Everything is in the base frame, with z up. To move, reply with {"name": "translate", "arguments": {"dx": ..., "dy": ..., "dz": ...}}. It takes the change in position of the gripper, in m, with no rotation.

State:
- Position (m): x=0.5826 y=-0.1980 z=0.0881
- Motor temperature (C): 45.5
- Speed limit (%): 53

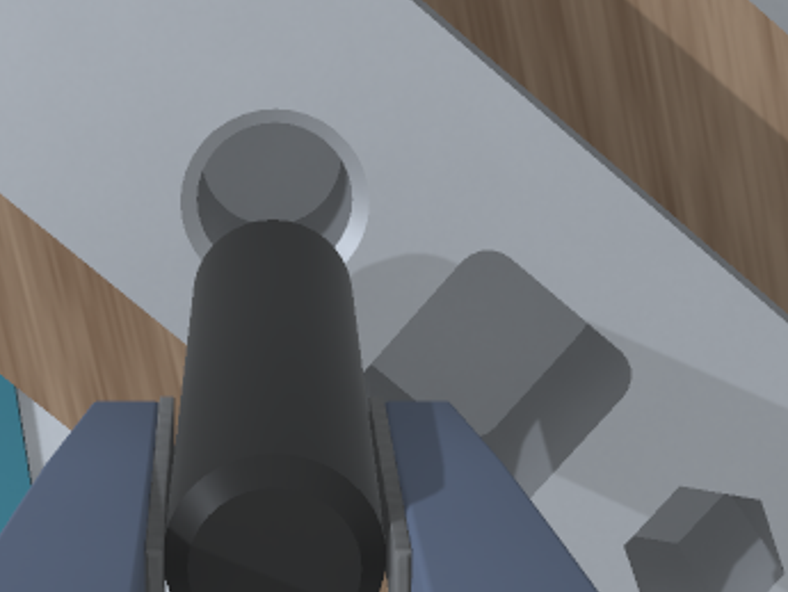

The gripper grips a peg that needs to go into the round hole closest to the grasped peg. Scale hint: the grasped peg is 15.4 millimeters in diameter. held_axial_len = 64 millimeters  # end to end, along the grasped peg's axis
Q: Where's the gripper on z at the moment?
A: 0.0881
